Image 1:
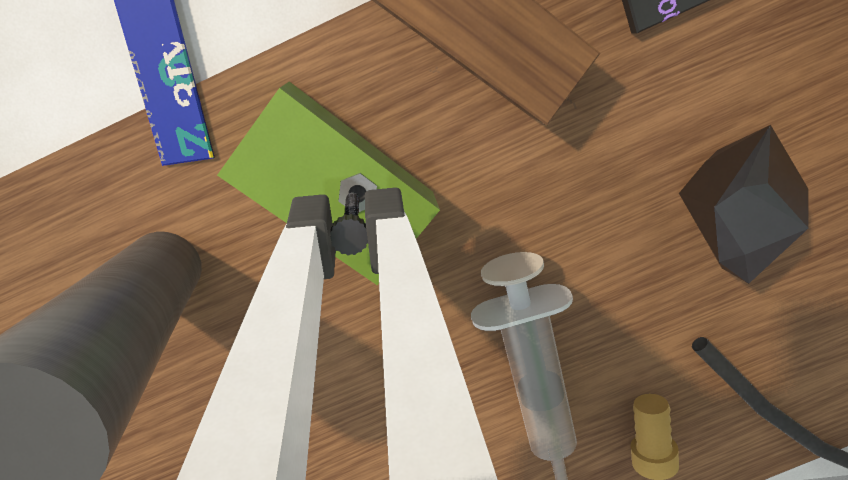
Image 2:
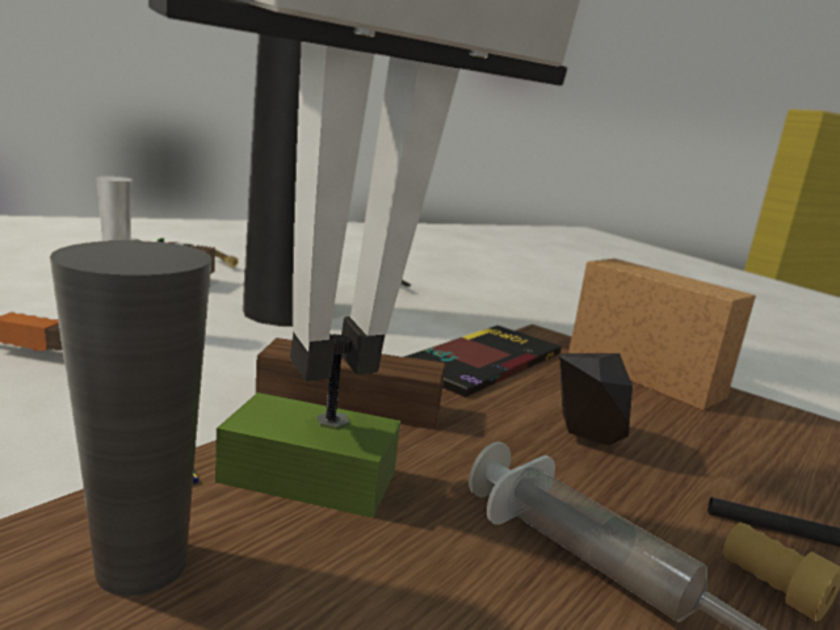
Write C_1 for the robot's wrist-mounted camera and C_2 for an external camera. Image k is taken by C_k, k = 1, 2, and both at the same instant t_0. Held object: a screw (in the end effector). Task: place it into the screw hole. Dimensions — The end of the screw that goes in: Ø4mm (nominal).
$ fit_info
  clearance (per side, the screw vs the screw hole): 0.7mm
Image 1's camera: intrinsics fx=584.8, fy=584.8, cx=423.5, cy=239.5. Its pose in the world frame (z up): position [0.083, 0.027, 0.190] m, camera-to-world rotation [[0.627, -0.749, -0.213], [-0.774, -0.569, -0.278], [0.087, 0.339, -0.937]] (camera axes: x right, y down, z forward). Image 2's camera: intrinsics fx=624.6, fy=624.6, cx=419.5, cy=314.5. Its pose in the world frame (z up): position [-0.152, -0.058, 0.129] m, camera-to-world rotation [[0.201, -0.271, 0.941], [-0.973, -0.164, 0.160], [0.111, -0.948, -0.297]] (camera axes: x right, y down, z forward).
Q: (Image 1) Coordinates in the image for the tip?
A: (352, 198)
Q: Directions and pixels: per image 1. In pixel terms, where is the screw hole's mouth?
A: (357, 193)
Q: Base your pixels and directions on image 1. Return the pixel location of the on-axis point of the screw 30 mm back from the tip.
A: (349, 235)
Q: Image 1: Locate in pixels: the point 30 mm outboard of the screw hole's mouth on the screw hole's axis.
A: (355, 226)
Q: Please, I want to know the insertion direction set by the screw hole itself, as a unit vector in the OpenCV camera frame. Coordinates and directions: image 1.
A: [-0.09, -0.34, 0.94]
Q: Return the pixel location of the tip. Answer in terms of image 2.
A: (330, 418)
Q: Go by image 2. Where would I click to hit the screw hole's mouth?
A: (333, 418)
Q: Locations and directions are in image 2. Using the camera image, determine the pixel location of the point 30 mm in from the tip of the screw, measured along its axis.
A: (337, 341)
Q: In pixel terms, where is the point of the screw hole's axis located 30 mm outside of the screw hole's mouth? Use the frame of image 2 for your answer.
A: (339, 341)
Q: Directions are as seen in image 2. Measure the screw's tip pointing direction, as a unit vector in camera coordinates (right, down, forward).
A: [-0.13, 0.94, 0.33]
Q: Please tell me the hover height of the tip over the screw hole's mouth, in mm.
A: 1 mm
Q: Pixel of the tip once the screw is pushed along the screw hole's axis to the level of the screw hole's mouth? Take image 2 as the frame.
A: (330, 420)
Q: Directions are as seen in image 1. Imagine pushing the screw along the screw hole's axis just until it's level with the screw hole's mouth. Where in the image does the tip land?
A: (352, 197)
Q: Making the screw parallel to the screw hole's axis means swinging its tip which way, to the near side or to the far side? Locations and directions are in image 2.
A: Near side
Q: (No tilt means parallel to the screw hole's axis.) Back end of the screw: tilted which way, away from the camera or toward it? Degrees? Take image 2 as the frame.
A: Toward the camera, 1.8°
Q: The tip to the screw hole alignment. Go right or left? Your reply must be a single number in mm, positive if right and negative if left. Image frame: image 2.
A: 1
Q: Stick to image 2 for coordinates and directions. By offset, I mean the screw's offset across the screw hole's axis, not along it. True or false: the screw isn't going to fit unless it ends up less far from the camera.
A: False
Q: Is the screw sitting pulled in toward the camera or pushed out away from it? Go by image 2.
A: Pulled in toward the camera, 2 mm.
